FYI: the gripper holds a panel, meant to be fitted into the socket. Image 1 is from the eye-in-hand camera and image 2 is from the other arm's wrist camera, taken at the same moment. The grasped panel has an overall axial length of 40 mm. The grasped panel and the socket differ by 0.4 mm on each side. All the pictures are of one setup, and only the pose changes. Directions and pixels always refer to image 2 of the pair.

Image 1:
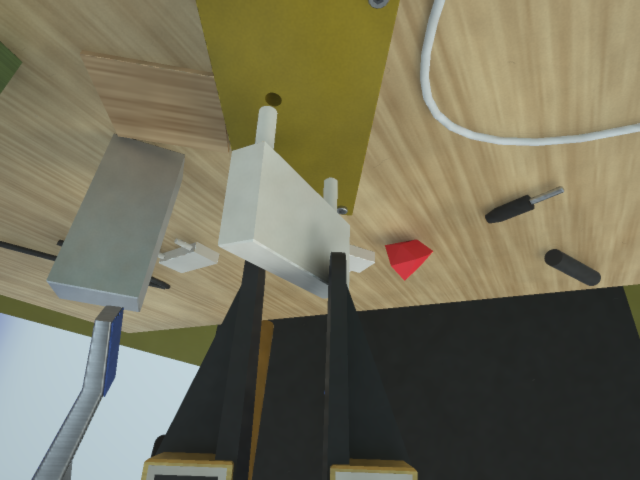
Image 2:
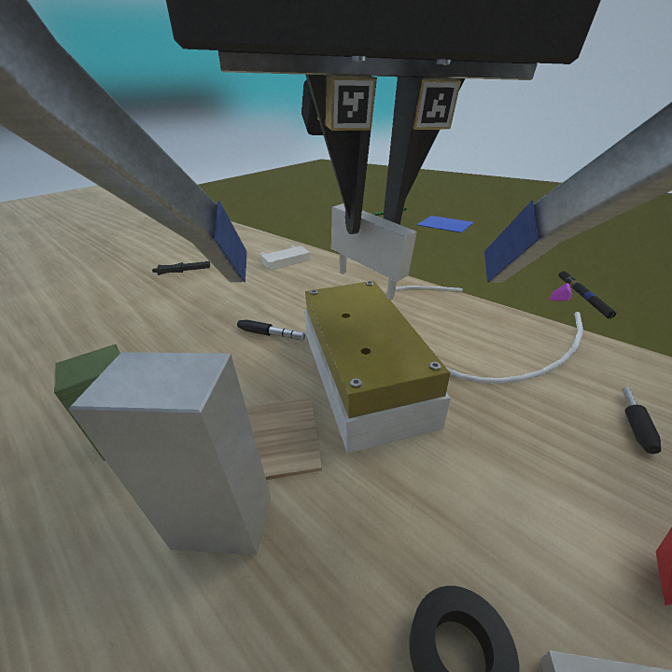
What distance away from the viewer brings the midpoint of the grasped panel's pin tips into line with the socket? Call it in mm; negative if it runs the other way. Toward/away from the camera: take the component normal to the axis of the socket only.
-21.3
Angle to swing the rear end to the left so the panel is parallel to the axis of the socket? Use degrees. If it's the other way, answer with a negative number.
4
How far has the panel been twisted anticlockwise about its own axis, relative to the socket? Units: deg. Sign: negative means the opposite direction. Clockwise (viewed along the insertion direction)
29
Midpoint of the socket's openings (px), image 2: (355, 332)

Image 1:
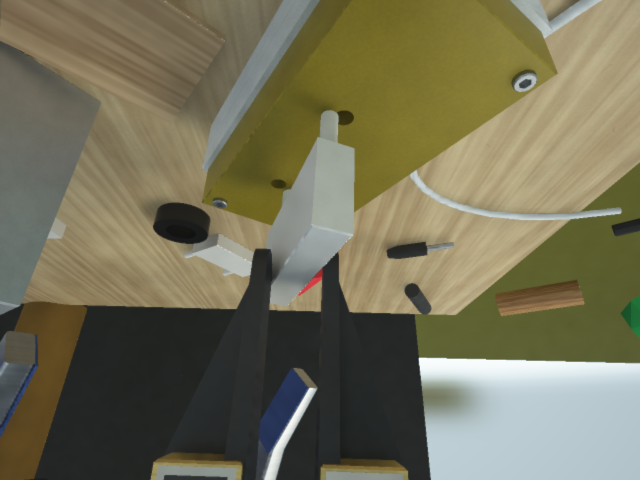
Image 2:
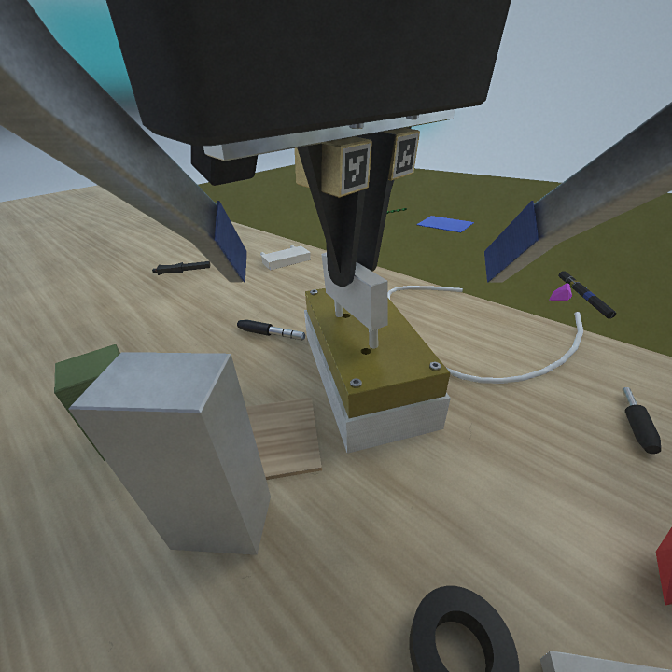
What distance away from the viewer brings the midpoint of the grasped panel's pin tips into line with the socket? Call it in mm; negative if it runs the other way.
0.2
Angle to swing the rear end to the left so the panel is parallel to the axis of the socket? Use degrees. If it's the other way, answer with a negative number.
-3
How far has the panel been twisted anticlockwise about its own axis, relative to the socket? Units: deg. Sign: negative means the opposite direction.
13
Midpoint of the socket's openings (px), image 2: (355, 332)

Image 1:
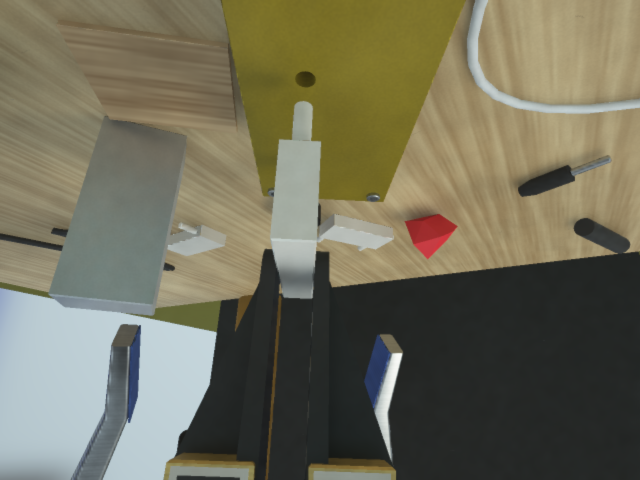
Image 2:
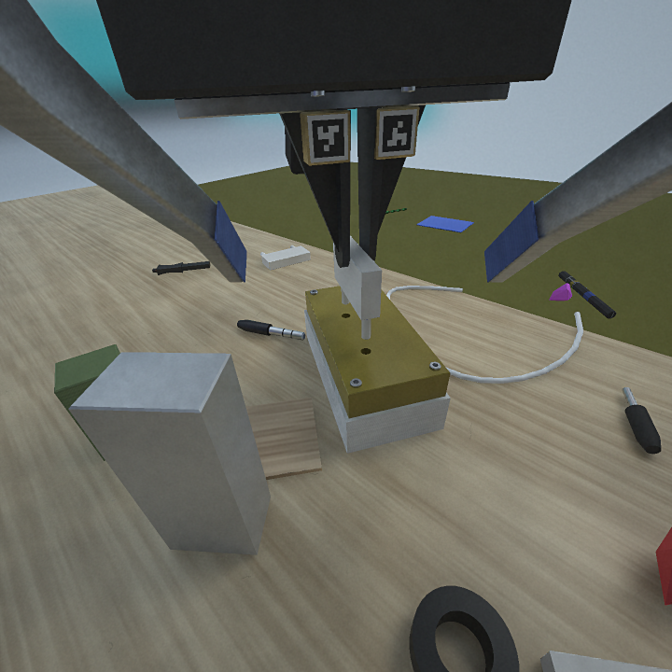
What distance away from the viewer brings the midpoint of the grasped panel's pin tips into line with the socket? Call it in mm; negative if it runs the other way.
0.0
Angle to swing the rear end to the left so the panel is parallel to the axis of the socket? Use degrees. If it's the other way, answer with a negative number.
0
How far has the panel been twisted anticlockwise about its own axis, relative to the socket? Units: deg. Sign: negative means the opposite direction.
0
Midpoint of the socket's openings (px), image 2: (355, 332)
